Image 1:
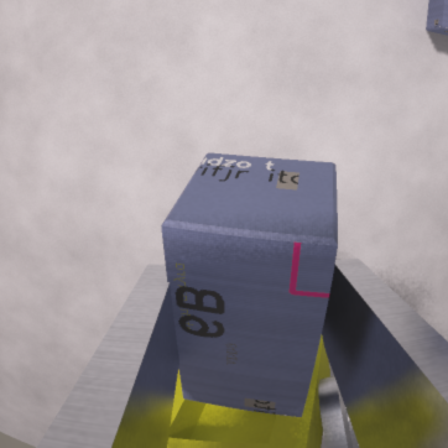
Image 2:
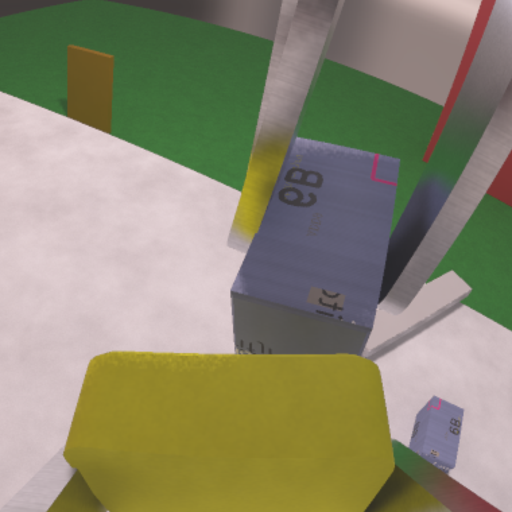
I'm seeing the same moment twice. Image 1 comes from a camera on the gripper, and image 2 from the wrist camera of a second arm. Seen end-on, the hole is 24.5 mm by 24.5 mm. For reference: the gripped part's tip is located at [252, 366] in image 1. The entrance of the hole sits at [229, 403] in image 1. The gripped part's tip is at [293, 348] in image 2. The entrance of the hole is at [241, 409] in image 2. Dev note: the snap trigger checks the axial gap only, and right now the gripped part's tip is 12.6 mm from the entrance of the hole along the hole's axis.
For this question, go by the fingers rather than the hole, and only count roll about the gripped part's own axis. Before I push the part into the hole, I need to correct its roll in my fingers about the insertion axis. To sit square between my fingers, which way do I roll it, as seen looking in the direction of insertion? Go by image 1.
Counterclockwise
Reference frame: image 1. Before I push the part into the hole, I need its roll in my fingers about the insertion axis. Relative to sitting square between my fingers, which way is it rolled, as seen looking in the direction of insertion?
Clockwise
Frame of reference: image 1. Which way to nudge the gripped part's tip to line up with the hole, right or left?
Left
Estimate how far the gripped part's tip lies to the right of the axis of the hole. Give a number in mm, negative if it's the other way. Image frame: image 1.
7.9
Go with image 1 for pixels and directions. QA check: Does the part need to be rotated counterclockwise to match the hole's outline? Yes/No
No
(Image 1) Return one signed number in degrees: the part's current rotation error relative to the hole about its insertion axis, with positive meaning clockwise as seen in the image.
-1.6
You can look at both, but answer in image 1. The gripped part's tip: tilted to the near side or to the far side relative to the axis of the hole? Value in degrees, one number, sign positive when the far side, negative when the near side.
16.4
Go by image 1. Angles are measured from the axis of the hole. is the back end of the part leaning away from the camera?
no
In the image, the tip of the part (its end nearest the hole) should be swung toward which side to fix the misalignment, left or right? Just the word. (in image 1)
right
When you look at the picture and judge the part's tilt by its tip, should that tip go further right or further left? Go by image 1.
The tip should go further right.
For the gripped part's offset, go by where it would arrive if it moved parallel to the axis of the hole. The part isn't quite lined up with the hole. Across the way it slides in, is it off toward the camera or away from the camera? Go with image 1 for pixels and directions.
toward
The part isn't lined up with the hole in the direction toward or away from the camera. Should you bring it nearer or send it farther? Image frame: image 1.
Farther
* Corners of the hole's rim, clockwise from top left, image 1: [198, 370], [287, 368], [268, 443], [164, 437]
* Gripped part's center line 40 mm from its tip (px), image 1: [259, 218]
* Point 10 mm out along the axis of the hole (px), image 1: [217, 375]
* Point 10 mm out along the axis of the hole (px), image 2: [243, 360]
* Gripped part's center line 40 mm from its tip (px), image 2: [338, 200]
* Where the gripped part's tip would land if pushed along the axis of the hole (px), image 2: [296, 410]
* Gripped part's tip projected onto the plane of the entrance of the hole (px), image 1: [265, 403]
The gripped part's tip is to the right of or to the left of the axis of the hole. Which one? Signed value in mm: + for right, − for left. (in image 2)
8.9
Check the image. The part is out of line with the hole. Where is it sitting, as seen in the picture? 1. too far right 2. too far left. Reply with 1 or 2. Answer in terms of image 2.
1
